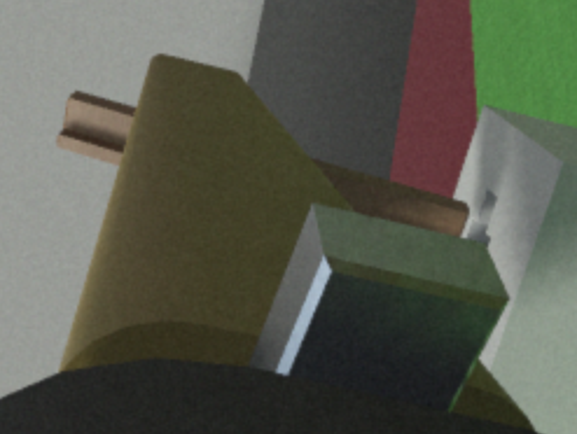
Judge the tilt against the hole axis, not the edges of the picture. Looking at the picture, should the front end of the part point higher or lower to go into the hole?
higher
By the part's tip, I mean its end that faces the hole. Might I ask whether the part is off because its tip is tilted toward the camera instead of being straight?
Yes
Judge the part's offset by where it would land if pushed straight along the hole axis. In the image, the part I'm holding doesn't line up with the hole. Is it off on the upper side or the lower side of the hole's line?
lower
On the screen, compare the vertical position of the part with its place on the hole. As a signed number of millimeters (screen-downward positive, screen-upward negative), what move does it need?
-2.1 mm
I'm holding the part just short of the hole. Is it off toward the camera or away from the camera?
It's off toward the camera.
